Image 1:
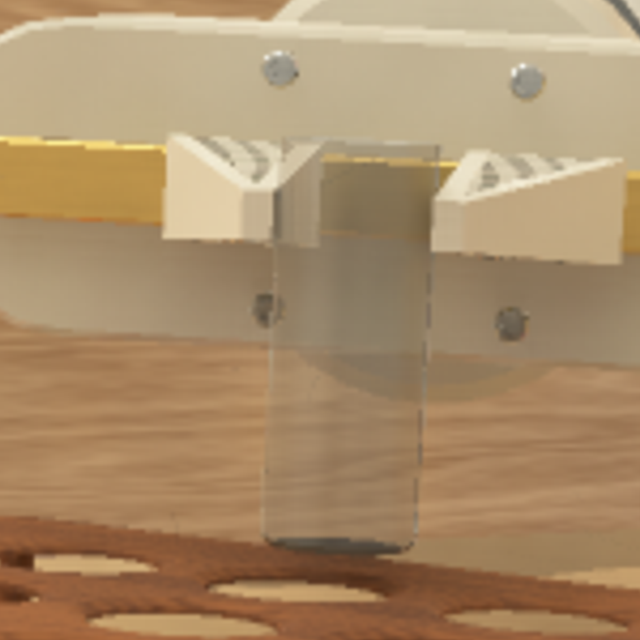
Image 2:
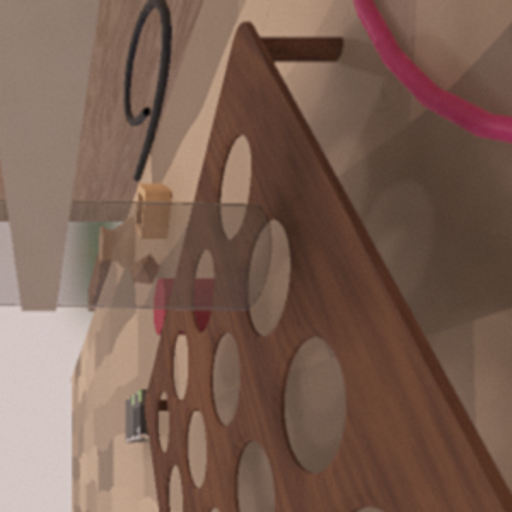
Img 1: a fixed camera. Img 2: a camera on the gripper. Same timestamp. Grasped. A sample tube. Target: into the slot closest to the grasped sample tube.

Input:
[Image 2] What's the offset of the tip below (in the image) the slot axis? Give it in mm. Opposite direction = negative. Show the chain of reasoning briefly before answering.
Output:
Tip at (252, 258), slot at (260, 279)
Gap along the axis ≈ 4.3 mm
Pushed straight in, it lands at (274, 258)
Its miss has a component of 21.0 px toward the top of the picture
Scale that way ≈ 5.16 px/mm
Offset = 21.0 / 5.16 = 4.1 mm
=> -4.1
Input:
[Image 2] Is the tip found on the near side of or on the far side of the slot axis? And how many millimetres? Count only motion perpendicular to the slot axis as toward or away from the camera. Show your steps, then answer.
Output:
Image 2: tip at (252, 258), slot at (260, 279)
Image 1: tip at (337, 546), slot at (297, 584)
Let g be the gap along the axis, d the offset away from image 2's camera, and s the offset downward in image 2
s ≈ -4.1 mm
In image 2 it looks 1.8 mm out along the axis: 0.94 g + 0.35 d + 0.01 s = 1.8
In image 1 it looks 4.8 mm across the axis (right is positive): -0.96 d + 0.26 s = 4.8
Solving: g = 4.2 mm, d = -6.1 mm
=> Near side, 6.1 mm
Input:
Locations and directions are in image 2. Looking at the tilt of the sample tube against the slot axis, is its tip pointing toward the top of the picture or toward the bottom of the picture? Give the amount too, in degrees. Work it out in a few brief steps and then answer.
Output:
Tip at (252, 258)
30 mm back along its center line: (98, 255)
If it were straight, that would be at (98, 258)
The difference has a component of 3.2 px toward the top of the picture
At about 5.34 px/mm, that's 3.2 / 5.34 = 0.6 mm
Its tail end leans asin(0.6 / 30) = 1° that way, so its tip points toward the bottom of the picture
=> Down, 1°
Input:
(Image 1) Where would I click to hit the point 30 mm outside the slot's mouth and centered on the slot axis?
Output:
(310, 346)
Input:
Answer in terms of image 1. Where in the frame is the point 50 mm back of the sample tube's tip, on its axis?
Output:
(360, 150)
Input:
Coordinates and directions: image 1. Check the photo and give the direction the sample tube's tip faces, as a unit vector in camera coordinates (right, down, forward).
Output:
[-0.05, 0.98, 0.18]
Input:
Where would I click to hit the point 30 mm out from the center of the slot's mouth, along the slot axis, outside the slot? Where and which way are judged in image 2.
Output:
(115, 279)
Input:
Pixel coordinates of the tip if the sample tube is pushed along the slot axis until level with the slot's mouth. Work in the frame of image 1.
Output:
(335, 579)
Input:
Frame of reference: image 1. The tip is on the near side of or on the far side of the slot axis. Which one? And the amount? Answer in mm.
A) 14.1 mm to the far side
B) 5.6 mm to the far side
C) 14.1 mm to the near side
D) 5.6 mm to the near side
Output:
B
